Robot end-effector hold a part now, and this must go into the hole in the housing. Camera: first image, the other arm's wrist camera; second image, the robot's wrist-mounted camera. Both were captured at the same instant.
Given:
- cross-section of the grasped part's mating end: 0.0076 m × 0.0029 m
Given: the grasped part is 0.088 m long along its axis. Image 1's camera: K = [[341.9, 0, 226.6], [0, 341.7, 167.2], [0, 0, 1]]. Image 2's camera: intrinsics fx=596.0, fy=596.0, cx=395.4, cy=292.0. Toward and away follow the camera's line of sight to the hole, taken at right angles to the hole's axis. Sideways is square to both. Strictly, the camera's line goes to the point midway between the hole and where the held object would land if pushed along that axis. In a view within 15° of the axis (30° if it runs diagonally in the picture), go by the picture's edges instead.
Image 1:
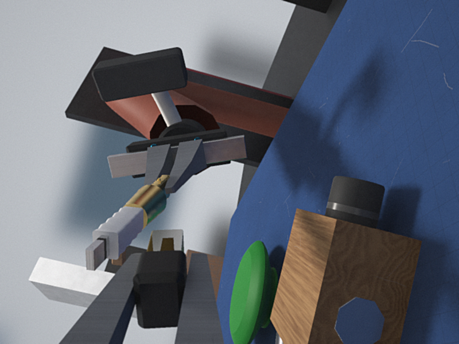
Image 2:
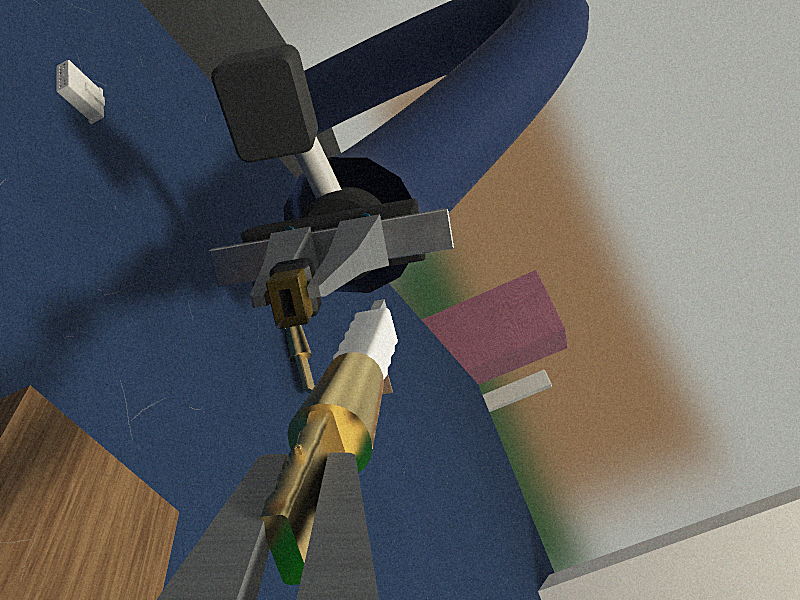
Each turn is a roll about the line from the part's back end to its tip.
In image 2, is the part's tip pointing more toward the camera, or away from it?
away

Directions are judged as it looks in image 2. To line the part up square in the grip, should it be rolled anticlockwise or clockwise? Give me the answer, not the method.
clockwise

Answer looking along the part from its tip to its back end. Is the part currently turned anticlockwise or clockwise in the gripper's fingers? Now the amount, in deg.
12 degrees clockwise

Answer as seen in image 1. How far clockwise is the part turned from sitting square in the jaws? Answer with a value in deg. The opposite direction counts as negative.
12

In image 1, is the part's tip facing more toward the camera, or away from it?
toward

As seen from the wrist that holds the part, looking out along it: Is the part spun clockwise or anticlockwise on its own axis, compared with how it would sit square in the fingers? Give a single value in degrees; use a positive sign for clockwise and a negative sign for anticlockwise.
-12
